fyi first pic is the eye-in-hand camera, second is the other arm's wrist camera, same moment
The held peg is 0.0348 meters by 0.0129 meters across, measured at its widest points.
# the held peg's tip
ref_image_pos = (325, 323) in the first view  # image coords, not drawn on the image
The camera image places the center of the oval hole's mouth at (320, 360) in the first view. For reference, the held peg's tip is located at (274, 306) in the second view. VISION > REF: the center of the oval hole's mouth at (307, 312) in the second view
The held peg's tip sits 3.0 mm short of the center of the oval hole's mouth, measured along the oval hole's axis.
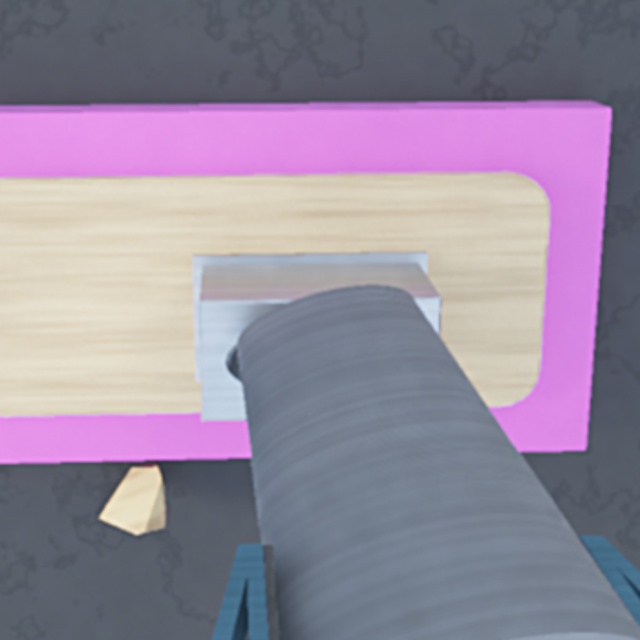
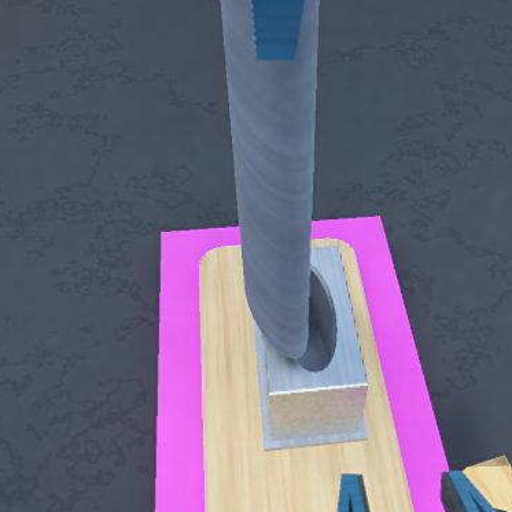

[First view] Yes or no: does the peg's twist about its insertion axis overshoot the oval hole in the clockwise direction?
No

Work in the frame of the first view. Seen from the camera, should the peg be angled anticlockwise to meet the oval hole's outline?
No

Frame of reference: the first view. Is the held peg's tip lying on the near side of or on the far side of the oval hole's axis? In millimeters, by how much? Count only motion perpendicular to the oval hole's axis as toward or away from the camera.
Near side, 8 mm

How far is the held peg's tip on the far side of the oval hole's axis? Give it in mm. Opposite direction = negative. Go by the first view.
-8

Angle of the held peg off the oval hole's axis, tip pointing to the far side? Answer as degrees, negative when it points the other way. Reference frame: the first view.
-1

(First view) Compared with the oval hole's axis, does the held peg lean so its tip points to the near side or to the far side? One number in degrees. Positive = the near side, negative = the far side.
+1

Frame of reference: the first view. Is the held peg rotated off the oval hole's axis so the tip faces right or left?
Left

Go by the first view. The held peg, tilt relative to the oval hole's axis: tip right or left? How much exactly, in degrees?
Left, 2 degrees

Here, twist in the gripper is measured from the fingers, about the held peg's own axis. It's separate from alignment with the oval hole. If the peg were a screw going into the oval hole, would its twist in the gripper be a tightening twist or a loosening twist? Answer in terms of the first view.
It would be a loosening twist of 14 degrees.

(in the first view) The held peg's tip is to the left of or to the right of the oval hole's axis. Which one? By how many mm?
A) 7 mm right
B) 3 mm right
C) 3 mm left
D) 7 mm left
B
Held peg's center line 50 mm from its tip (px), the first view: (369, 437)
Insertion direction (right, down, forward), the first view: [-0.04, -0.24, 0.97]
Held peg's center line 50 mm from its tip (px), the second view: (270, 152)
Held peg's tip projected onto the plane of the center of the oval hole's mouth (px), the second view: (274, 313)
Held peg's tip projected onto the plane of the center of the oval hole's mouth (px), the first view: (324, 318)
